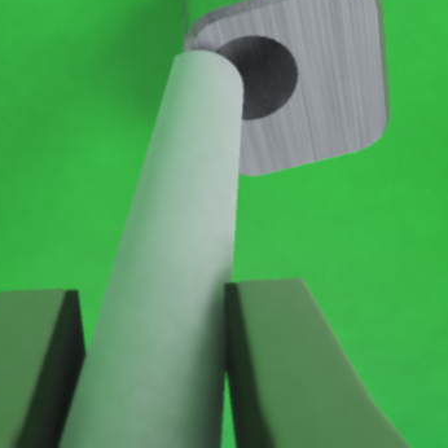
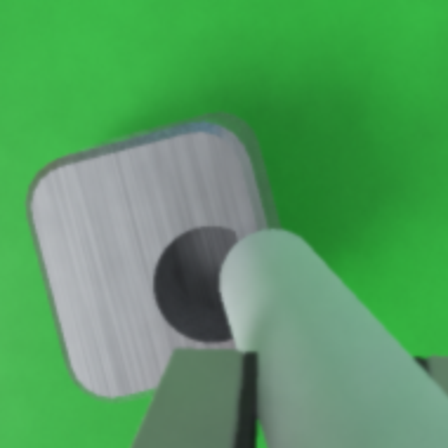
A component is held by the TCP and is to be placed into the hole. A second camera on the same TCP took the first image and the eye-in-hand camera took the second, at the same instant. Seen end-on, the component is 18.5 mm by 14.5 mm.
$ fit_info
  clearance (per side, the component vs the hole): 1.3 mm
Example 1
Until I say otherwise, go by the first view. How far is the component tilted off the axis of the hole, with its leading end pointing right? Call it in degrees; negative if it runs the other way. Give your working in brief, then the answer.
Leading end at [200, 88]
50 mm back along its center line: [164, 278]
If it were straight, that would be at [219, 275]
The difference has a component of 55.0 px left
At about 7.26 px/mm, that's 55.0 / 7.26 = 7.6 mm
Its back end leans asin(7.6 / 50) = 9° that way, so its leading end points right
Final answer: 9
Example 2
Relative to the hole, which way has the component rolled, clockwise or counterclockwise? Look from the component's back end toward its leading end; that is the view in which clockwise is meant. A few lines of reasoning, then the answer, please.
Across its leading end, its midline runs from [167, 87] to [233, 90]
Matched to the hole, that would run from [168, 95] to [232, 82]
So it's rolled about 16° clockwise
Final answer: Clockwise
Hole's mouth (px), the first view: [249, 80]
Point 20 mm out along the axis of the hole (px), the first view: [264, 133]
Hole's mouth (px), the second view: [211, 284]
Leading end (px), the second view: [271, 281]
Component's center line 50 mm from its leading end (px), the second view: [322, 368]
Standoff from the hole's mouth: 1.1 mm
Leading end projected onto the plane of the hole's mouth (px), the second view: [272, 279]
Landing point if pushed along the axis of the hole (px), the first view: [200, 86]
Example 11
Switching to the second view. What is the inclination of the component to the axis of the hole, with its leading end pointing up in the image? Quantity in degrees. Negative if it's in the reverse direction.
-1
